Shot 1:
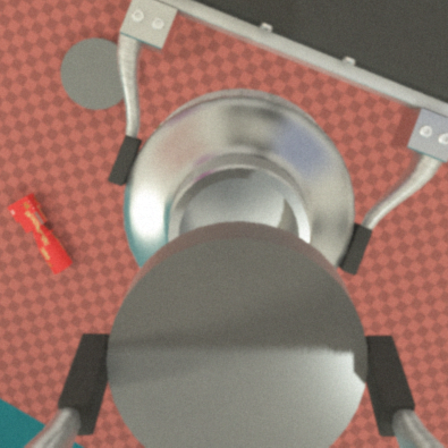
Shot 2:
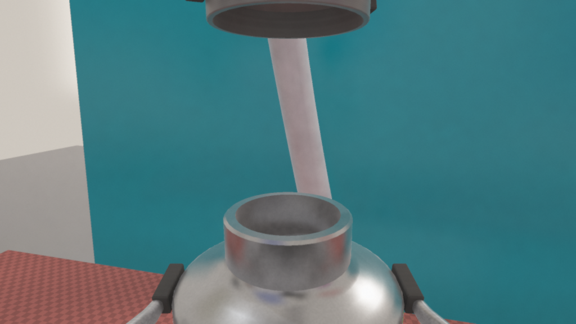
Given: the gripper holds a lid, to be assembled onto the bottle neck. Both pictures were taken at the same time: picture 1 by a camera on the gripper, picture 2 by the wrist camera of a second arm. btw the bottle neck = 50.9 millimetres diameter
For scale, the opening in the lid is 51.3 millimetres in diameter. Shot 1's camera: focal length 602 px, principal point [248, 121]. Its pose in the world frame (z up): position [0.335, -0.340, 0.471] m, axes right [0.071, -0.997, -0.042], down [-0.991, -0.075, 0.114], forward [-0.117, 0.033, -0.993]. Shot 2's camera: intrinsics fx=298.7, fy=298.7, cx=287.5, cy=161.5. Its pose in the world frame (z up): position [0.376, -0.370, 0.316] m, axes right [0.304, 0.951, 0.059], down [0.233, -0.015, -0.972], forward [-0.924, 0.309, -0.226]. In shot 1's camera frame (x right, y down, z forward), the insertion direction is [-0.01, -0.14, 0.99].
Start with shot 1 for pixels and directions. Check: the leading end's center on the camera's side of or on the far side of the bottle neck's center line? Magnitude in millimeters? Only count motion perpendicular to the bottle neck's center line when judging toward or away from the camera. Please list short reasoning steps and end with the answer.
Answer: Shot 1: leading end at [237, 336], bottle neck at [239, 237]
Shot 2: leading end at [287, 24], bottle neck at [288, 211]
Let g be the gap along the axis, d the offset away from shot 1's camera, and s the offset to the right in shot 1
s ≈ 0.0 mm
In shot 1 it looks 22.4 mm out along the axis: 0.32 g + 0.95 d = 22.4
In shot 2 it looks 64.2 mm out along the axis: 0.92 g + 0.36 d - 0.14 s = 64.2
Solving: g = 69.7 mm, d = 0.1 mm
Final answer: far side, 0.1 mm
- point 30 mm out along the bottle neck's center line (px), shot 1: [238, 270]
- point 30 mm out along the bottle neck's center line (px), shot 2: [287, 137]
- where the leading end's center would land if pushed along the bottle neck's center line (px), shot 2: [287, 211]
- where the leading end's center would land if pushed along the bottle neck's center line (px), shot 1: [239, 237]
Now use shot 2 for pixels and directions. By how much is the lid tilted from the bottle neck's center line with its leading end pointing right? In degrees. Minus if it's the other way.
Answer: 0
